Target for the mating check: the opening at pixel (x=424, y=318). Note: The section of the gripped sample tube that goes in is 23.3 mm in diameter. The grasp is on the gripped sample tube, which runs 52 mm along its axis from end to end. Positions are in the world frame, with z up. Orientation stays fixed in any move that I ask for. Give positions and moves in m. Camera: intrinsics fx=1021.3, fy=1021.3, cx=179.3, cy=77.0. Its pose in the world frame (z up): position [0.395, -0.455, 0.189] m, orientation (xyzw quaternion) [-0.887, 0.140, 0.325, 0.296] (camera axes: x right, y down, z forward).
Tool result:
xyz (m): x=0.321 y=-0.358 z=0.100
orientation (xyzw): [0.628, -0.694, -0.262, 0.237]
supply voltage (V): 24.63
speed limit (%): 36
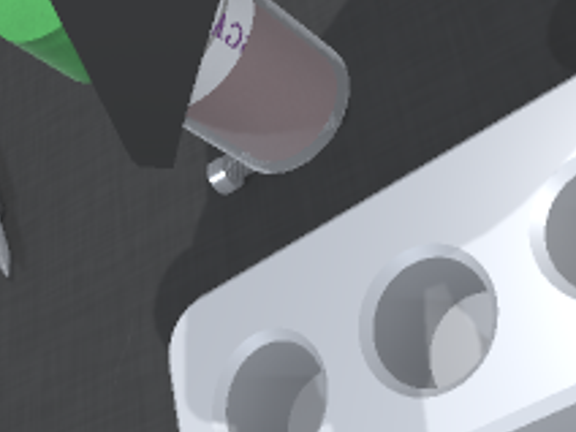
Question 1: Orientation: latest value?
[0.628, -0.694, -0.262, 0.237]
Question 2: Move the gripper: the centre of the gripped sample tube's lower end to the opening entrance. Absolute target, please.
x=0.316 y=-0.379 z=0.057
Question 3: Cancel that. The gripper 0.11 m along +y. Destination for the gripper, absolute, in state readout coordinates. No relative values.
x=0.321 y=-0.248 z=0.100
